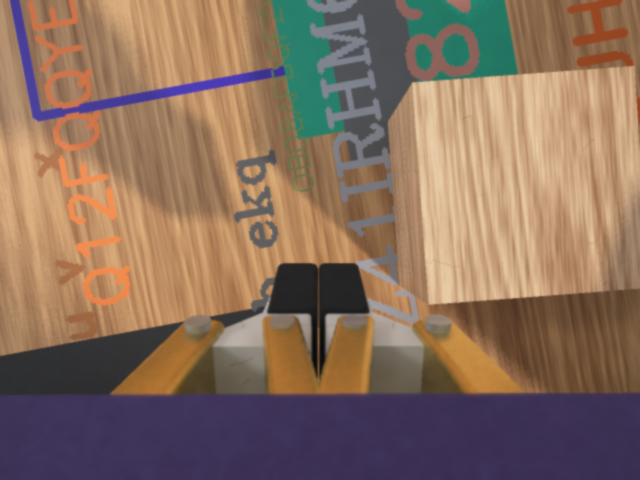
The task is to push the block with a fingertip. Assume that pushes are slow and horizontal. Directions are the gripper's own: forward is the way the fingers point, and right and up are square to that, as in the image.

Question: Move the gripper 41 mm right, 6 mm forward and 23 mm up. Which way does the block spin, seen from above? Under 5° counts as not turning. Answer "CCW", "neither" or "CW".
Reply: neither
